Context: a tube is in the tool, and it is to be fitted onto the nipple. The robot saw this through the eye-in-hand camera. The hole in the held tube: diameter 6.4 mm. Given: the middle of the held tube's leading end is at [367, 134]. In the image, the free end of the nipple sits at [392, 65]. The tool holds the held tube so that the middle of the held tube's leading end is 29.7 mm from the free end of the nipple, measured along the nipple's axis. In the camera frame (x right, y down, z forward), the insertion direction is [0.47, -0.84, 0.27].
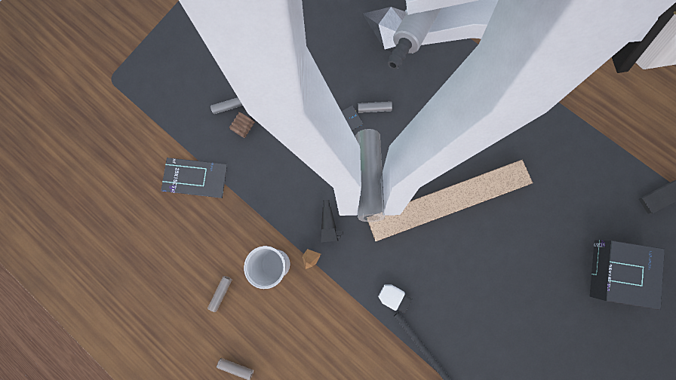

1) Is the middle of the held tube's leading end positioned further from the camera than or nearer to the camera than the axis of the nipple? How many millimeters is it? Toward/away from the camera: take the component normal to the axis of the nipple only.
further, 6.4 mm
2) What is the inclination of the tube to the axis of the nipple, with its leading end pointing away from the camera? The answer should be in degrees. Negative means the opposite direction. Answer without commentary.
10
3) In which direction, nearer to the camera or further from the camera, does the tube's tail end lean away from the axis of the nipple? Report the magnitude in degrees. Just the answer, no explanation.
nearer, 10°
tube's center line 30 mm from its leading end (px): [370, 204]
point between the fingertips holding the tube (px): [369, 196]
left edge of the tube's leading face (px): [356, 133]
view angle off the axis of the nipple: 55°
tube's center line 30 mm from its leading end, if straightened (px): [332, 197]
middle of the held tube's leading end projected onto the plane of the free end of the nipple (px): [399, 79]
